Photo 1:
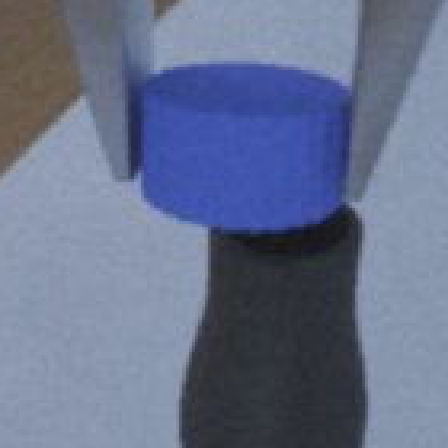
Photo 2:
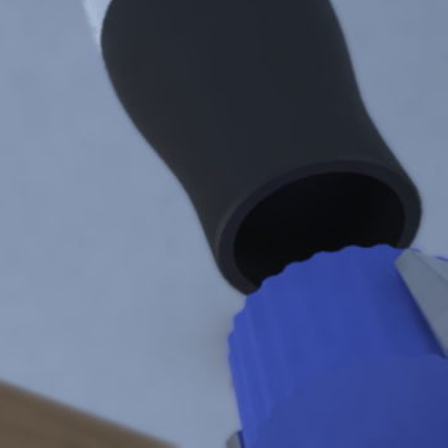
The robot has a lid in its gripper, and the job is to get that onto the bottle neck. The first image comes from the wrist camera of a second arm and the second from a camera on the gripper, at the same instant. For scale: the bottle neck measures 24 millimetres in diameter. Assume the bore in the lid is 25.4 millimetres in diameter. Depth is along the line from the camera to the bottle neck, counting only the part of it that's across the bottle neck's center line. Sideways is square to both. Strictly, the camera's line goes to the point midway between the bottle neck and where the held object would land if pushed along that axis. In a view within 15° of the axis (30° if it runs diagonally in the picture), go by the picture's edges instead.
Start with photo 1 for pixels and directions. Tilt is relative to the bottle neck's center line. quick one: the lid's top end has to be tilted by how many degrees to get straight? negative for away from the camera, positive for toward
+9°

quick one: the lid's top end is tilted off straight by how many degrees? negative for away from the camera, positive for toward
-9°

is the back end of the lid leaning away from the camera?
yes

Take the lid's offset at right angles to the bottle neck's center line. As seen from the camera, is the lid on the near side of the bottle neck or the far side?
near

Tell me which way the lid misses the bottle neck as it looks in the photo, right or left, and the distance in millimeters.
Left, 6.8 millimeters

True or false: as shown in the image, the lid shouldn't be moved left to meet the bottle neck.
True

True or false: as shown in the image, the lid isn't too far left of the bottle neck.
False
